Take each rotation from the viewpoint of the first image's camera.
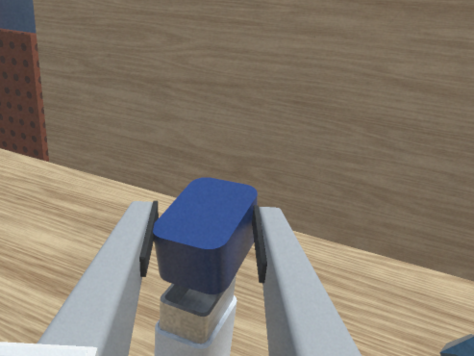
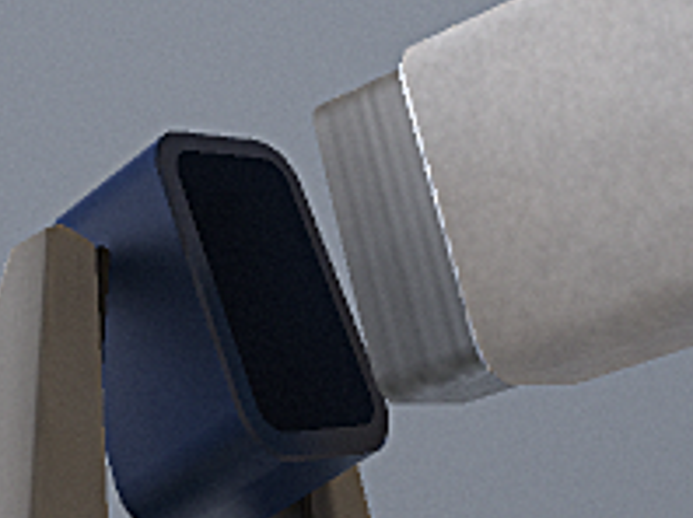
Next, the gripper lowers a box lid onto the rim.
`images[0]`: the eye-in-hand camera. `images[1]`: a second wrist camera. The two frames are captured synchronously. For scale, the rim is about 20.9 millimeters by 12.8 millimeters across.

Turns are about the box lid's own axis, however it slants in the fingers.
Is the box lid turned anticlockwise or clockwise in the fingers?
Clockwise

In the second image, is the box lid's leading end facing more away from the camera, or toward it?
Toward

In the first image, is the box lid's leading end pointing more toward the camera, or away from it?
Away
